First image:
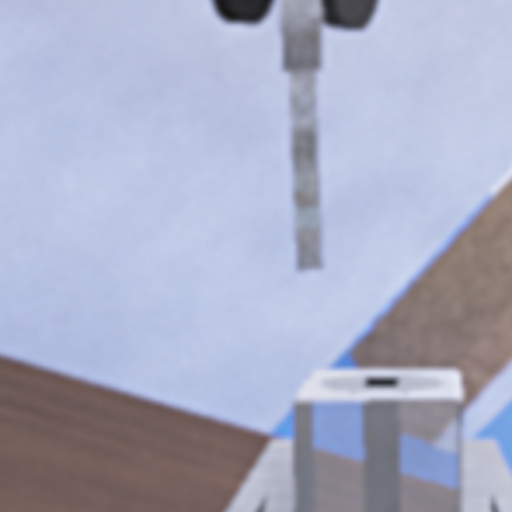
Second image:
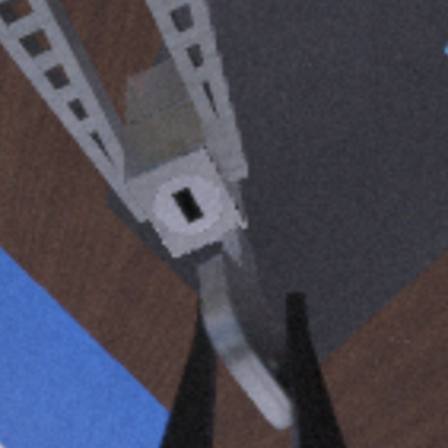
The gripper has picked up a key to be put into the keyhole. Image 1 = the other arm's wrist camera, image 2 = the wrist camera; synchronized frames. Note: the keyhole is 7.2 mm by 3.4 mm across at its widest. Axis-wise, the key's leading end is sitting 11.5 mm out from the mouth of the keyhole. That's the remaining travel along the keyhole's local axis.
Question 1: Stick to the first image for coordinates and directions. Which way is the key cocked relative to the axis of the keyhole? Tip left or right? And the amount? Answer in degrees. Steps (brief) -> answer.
Tip at (309, 268)
20 mm back along its center line: (302, 72)
If it were straight, that would be at (308, 73)
The difference has a component of 5.9 px left
At about 10.03 px/mm, that's 5.9 / 10.03 = 0.6 mm
Its back end leans asin(0.6 / 20) = 2° that way, so its tip points right
So: Right, 2 degrees
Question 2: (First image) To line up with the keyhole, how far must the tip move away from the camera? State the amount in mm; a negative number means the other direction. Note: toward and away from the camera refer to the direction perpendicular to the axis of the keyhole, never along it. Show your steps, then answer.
The first image: tip at (309, 268), keyhole at (381, 382)
The second image: tip at (234, 232), keyhole at (188, 205)
Let g be the gap along the axis, d the offset away from the first image's camera, and s the offset to the right in the first image
s ≈ -7.1 mm
In the first image it looks 11.7 mm out along the axis: 0.99 g + 0.16 d = 11.7
In the second image it looks 5.3 mm out along the axis: 0.53 g + 0.77 d + 0.36 s = 5.3
Solving: g = 11.4 mm, d = 2.3 mm
So: -2.3
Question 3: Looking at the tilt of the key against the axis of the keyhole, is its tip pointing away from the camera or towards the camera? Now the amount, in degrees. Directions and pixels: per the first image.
Away, 6 degrees
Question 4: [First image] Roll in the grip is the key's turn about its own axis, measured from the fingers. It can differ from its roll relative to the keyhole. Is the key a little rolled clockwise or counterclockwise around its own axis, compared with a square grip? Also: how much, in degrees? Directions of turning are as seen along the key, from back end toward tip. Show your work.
Across its tip, its midline runs from (296, 269) to (323, 268)
Square in the fingers, that would run from (298, 268) to (321, 269)
So it's rolled about 30° counterclockwise
So: Counterclockwise, 30 degrees
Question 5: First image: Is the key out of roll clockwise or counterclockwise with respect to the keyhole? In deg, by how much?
Counterclockwise, 7 degrees
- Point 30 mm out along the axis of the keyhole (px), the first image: (380, 85)
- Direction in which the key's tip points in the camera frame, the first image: [0.02, 0.95, 0.30]
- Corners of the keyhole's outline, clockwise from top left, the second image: (171, 194), (188, 186), (205, 216), (188, 223)
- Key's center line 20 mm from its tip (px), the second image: (245, 295)
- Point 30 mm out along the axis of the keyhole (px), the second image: (199, 310)
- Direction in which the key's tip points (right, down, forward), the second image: [-0.11, -0.51, 0.85]
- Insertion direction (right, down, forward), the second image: [-0.13, -0.60, 0.79]
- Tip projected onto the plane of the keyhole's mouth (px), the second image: (228, 197)
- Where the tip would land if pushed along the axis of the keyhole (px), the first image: (311, 380)
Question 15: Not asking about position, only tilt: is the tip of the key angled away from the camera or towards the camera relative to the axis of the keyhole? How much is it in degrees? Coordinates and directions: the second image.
Away, 6 degrees
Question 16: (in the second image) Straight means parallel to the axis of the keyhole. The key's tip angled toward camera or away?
away
